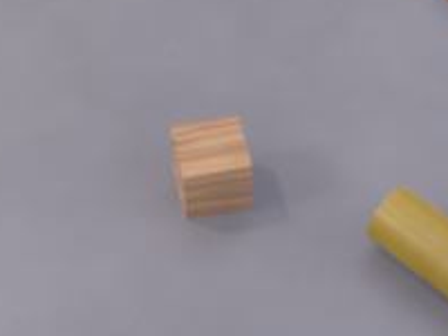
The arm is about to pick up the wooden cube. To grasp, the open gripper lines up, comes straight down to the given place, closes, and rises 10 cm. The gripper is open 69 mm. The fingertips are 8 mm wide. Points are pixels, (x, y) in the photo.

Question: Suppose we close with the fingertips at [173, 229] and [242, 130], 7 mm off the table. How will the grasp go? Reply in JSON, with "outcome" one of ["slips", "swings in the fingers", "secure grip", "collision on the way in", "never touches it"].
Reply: {"outcome": "secure grip"}
